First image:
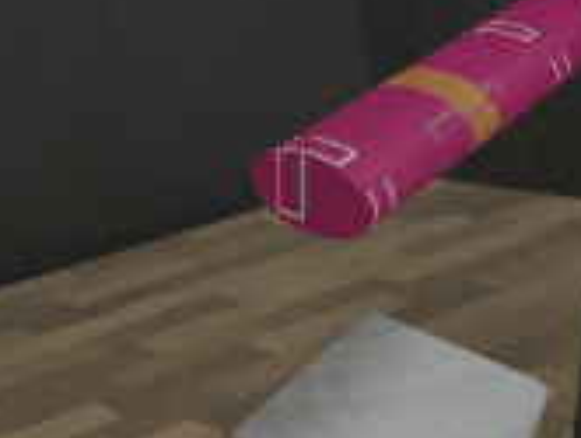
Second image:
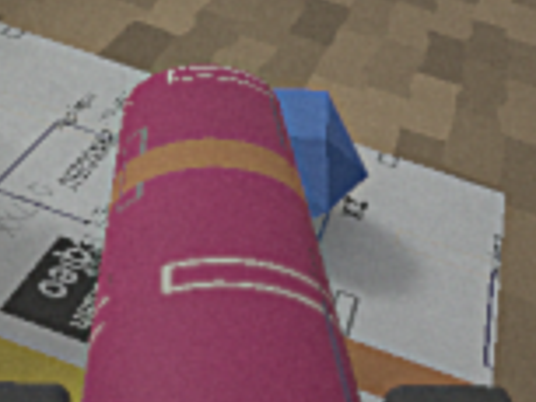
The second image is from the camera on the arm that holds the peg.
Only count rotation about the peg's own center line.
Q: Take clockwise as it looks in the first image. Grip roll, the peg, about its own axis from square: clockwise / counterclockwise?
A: clockwise
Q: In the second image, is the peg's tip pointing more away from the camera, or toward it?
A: away
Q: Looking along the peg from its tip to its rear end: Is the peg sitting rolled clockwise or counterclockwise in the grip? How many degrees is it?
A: clockwise, 3°
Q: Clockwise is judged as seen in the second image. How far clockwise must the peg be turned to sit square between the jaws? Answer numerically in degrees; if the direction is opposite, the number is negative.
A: 3
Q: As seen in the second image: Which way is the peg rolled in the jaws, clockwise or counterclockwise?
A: counterclockwise
